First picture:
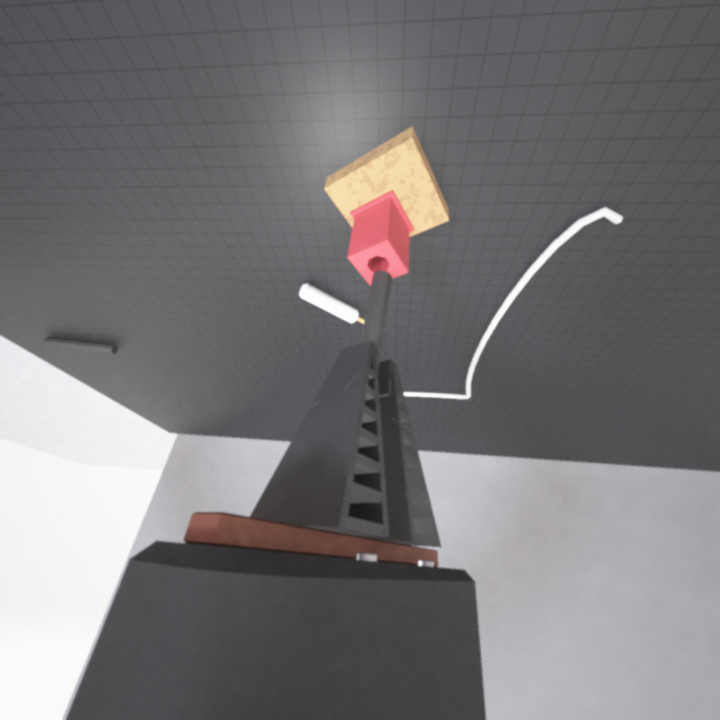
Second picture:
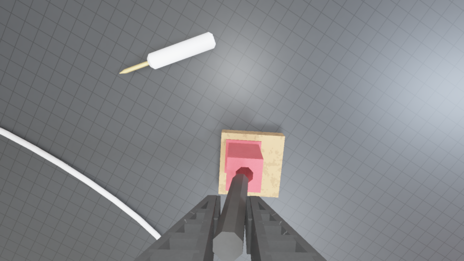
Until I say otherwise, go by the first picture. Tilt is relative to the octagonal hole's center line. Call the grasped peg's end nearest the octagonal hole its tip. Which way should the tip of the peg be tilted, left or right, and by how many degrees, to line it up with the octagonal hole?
Left, 3.6 degrees
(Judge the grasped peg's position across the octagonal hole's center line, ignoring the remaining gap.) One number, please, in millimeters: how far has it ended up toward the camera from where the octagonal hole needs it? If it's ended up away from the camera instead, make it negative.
-1.3 mm
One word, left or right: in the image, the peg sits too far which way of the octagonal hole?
right
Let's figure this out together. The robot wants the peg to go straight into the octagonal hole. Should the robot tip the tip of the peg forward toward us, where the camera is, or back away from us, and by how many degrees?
Back away from us, 8.3 degrees.
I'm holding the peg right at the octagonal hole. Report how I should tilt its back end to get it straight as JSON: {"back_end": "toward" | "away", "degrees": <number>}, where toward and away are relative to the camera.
{"back_end": "toward", "degrees": 8.3}
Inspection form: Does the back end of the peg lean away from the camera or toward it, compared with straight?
The back end leans 8.3° away from the camera.
